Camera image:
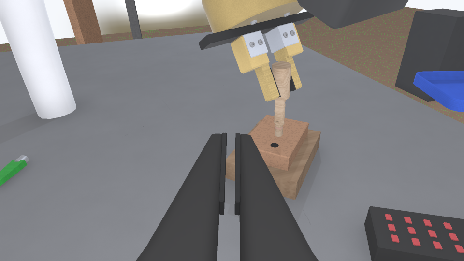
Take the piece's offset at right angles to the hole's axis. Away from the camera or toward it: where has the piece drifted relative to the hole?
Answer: Away from it
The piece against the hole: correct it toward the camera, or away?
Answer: toward the camera
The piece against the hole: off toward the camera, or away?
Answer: away
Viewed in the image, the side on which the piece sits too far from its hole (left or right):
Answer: Right
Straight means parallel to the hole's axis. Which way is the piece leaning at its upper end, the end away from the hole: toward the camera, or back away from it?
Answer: Toward the camera
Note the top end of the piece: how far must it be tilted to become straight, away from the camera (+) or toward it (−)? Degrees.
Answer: 5°
